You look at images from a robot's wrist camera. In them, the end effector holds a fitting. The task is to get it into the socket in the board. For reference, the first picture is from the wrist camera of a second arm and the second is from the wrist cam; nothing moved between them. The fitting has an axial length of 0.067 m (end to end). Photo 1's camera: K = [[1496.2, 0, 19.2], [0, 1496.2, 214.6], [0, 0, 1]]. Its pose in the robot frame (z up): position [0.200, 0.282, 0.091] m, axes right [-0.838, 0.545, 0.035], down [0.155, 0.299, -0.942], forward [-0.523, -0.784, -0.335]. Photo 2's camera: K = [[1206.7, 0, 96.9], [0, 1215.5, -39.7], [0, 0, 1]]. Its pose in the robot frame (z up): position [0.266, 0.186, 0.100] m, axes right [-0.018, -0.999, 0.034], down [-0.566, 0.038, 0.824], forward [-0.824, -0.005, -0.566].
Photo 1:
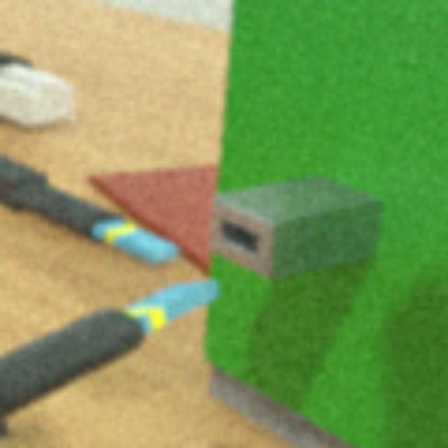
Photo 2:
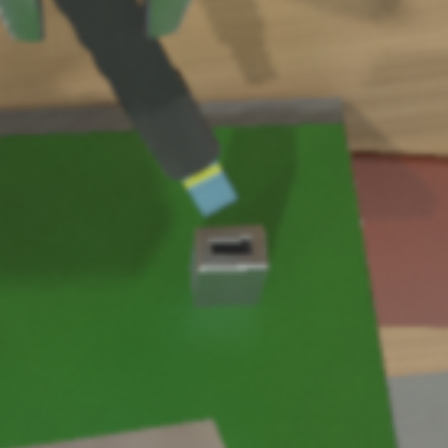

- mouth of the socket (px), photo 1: (238, 237)
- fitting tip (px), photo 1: (198, 289)
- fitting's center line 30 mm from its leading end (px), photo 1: (18, 378)
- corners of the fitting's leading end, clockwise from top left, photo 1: (177, 283), (217, 280), (220, 295), (180, 298)
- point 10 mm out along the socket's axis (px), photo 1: (167, 252)
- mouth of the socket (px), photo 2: (231, 246)
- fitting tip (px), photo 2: (218, 202)
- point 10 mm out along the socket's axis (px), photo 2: (236, 220)
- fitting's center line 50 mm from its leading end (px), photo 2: (117, 33)
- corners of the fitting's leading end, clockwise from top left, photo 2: (200, 206), (232, 189), (237, 198), (204, 215)
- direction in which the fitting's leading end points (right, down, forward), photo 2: [0.31, 0.54, 0.79]
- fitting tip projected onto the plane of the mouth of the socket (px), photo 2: (215, 221)
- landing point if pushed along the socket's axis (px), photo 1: (247, 277)

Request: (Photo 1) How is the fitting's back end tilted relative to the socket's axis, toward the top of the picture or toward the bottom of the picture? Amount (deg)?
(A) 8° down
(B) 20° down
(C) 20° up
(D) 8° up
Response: A

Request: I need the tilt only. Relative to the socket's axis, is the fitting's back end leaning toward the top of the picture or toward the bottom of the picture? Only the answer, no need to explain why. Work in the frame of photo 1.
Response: down

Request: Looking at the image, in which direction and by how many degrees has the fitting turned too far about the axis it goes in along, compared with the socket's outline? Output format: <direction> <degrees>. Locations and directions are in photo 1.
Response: counterclockwise 20

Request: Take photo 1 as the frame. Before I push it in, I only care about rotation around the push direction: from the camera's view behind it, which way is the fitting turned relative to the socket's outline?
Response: Counterclockwise

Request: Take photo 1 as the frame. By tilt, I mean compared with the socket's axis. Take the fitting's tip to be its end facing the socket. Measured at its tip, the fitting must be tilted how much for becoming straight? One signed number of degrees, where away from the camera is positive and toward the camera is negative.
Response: -15°

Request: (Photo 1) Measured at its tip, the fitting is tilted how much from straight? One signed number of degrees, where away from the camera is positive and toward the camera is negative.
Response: +15°

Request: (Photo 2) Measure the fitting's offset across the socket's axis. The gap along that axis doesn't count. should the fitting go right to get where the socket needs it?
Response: yes
